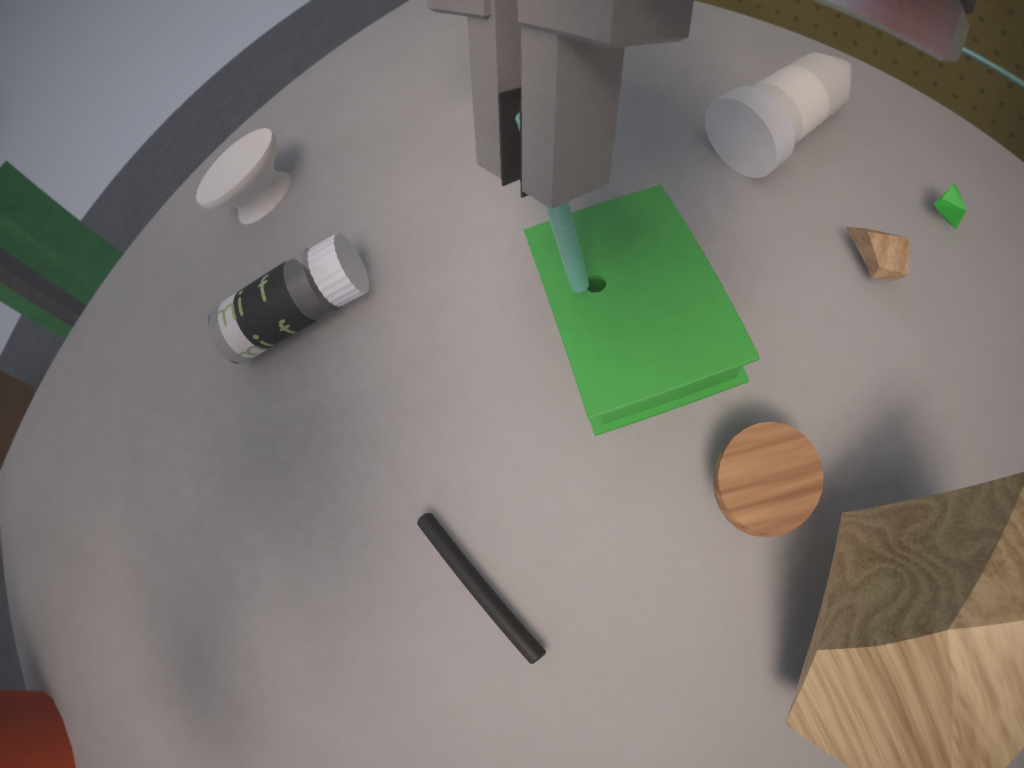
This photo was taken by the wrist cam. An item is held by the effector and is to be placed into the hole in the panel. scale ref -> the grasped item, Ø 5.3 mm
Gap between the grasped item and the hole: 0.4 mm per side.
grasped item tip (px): (579, 284)
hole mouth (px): (595, 283)
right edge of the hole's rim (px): (606, 281)
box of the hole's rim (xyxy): [585, 275, 606, 292]
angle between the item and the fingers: 19°

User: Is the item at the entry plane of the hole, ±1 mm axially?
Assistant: no
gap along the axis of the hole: 6.1 mm
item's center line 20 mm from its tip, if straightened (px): (567, 239)
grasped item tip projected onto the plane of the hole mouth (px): (582, 296)

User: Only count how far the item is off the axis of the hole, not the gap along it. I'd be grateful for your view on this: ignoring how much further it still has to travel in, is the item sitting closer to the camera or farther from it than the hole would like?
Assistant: closer

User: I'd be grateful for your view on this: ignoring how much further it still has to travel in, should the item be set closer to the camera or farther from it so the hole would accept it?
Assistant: farther

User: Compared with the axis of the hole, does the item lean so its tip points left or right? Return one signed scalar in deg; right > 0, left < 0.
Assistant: 0
